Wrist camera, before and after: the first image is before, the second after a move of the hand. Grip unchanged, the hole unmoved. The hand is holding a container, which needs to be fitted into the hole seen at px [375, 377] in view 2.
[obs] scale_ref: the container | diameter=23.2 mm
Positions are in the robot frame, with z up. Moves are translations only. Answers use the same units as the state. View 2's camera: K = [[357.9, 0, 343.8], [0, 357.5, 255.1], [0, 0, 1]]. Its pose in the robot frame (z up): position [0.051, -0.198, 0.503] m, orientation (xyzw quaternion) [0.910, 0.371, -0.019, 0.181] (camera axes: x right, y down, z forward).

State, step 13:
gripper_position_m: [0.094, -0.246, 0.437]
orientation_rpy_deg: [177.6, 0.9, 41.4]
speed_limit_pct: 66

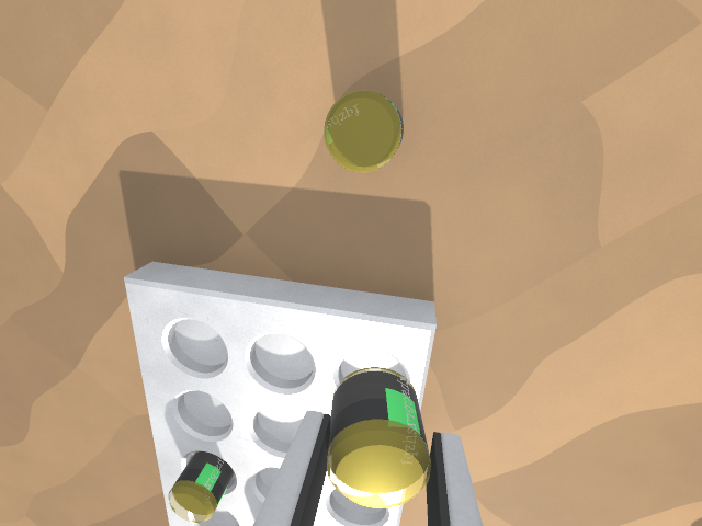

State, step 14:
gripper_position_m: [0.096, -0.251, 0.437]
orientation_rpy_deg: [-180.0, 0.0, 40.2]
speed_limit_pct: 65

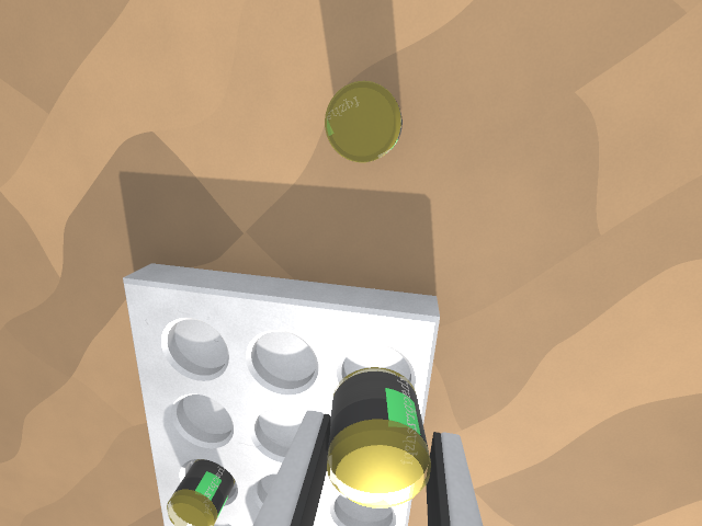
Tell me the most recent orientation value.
[-180.0, 0.0, 40.2]
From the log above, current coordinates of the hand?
[0.096, -0.251, 0.437]
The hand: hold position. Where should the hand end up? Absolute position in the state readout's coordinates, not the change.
[0.096, -0.251, 0.437]
